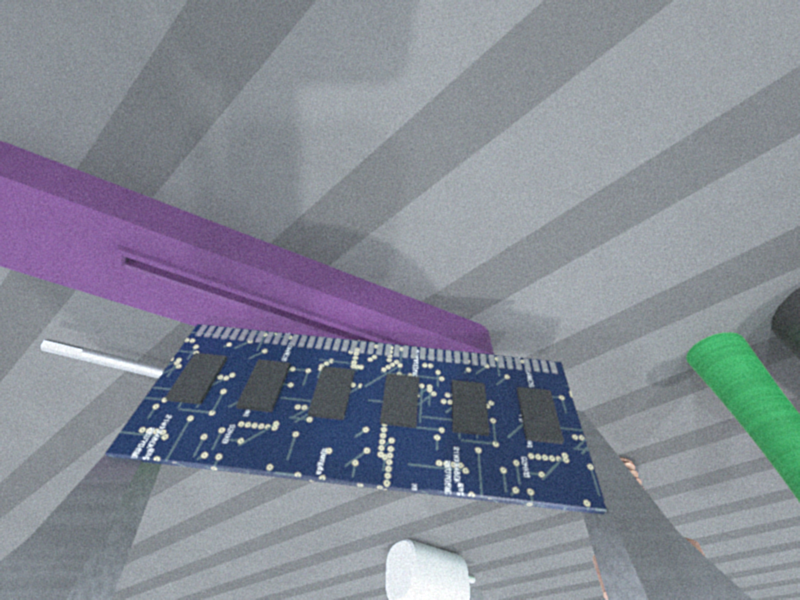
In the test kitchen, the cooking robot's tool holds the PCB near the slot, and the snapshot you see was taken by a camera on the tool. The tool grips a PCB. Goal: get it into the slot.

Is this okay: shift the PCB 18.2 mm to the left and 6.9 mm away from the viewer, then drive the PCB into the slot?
No. Tilt the PCB's back end 4.6° to the right, pivoting on its leading end. Roll it 22.6° clockwise, as seen from its back end. Then make that move, and push it straight in.

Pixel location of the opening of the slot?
(306, 322)

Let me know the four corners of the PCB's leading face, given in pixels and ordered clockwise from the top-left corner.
(206, 324), (552, 360), (550, 364), (207, 329)

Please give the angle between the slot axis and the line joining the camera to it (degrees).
45.6

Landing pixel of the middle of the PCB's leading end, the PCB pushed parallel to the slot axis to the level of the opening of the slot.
(379, 315)

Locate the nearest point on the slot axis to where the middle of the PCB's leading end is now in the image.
(298, 351)

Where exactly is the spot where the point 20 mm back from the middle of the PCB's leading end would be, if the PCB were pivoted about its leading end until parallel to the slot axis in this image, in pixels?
(371, 418)
